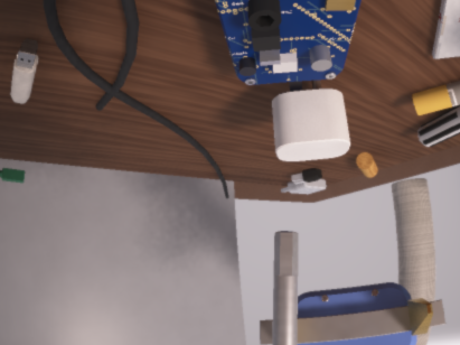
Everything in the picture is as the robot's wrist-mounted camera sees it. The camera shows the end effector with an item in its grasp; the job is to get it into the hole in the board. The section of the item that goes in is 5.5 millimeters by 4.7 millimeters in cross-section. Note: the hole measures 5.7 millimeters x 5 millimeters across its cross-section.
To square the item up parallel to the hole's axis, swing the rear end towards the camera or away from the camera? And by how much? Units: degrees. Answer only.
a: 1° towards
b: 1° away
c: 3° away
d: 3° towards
c
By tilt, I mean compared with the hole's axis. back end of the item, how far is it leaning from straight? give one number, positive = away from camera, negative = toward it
-3°
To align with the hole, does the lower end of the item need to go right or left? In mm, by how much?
Left, 1.5 mm
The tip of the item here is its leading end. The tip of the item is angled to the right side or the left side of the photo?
It is angled to the right side.
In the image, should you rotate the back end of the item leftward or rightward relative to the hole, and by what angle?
Rightward, 6°
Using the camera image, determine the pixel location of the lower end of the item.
(286, 232)
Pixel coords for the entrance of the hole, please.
(264, 21)
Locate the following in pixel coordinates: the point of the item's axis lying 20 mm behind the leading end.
(285, 319)
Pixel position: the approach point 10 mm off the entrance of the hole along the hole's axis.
(266, 47)
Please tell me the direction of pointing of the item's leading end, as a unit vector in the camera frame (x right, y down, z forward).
[0.02, -0.96, 0.28]
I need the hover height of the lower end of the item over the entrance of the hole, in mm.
60.3 mm
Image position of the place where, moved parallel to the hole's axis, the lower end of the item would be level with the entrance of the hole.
(269, 21)
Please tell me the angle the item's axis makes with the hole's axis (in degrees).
7°
